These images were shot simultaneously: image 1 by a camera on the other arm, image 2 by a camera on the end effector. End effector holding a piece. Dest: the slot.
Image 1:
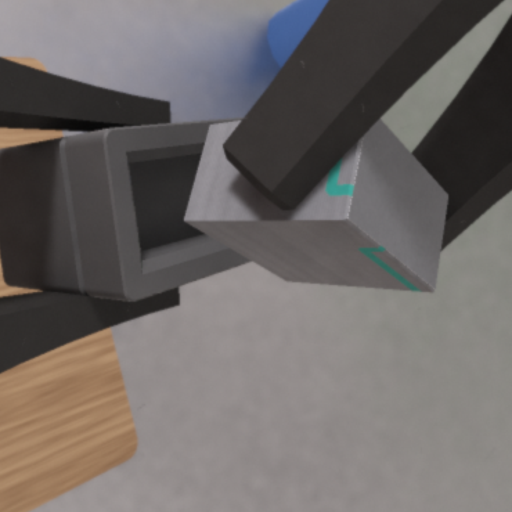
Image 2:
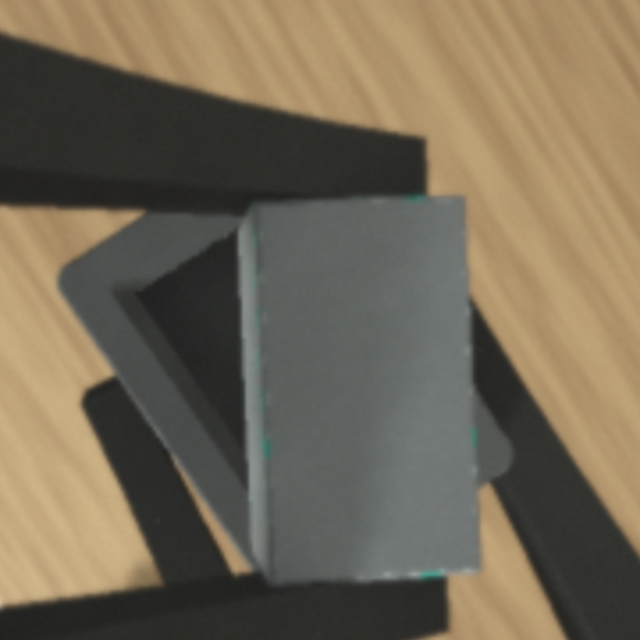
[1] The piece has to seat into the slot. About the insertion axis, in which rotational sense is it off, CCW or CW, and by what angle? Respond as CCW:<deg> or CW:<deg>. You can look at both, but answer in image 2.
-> CW:32

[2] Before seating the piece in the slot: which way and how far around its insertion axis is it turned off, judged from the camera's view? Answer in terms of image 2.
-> clockwise 32°

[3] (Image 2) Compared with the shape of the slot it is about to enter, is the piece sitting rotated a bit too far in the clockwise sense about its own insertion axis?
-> Yes

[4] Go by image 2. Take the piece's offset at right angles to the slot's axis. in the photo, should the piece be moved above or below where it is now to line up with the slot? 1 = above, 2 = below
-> 1

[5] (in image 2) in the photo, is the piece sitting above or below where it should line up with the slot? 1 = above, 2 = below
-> 2

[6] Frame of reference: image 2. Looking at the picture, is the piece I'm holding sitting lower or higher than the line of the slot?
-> lower

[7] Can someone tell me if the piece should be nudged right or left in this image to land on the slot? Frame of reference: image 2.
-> It should be nudged left.

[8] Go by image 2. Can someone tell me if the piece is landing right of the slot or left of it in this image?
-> It's landing right of it.

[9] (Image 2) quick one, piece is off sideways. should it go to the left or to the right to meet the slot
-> to the left

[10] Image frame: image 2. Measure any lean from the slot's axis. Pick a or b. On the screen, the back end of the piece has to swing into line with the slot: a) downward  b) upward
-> a
